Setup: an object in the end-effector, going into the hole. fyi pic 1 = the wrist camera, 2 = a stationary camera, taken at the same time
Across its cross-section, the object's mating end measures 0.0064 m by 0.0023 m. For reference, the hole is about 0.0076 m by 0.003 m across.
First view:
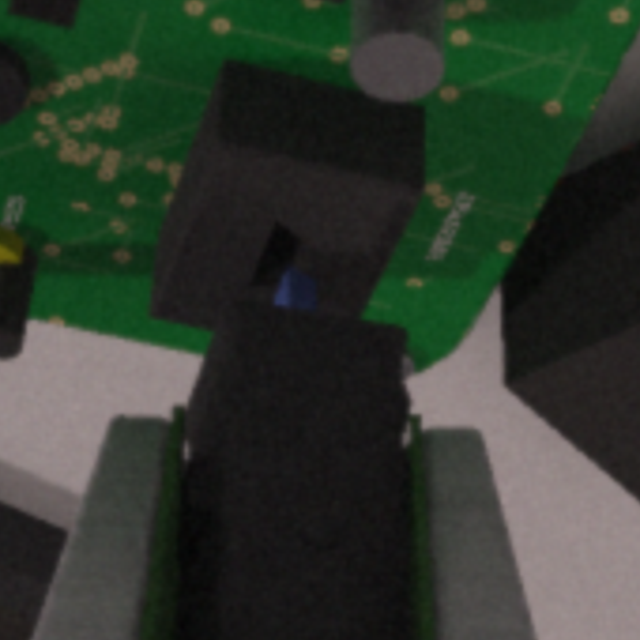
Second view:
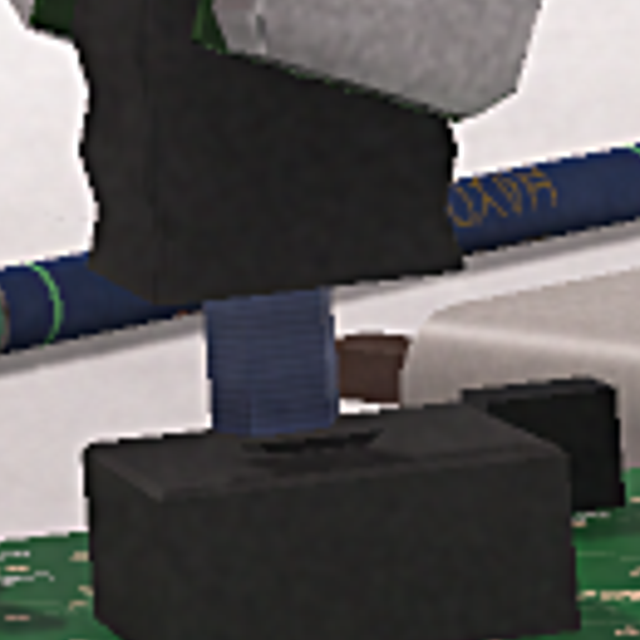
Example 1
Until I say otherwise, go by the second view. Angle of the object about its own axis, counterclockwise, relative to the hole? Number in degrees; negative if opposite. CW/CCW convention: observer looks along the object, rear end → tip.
2
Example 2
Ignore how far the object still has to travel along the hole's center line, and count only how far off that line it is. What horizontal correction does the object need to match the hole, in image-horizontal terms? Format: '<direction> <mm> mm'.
right 1.5 mm
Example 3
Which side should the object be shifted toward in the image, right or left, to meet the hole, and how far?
Right, 1.5 mm
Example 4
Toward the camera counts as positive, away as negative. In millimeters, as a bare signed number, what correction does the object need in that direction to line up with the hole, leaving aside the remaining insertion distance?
-2.0
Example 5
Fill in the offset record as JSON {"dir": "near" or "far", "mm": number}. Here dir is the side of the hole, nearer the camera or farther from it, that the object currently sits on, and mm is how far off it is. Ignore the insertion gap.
{"dir": "near", "mm": 2.0}
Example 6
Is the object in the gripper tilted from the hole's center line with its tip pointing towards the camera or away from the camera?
away
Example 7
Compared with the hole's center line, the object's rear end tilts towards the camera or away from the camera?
towards
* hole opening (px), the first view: (281, 259)
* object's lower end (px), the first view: (293, 294)
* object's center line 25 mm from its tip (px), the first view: (290, 600)
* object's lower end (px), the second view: (283, 428)
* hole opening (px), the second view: (317, 443)
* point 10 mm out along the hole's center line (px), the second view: (301, 235)
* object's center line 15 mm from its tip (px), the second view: (262, 113)
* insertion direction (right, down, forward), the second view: [0.08, 1.00, 0.01]
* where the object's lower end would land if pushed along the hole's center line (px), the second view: (285, 453)
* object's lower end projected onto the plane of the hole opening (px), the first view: (294, 281)
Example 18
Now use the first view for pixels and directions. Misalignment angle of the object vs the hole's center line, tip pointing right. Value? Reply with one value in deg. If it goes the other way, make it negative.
-2
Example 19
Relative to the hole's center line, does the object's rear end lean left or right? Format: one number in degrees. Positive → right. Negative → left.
2
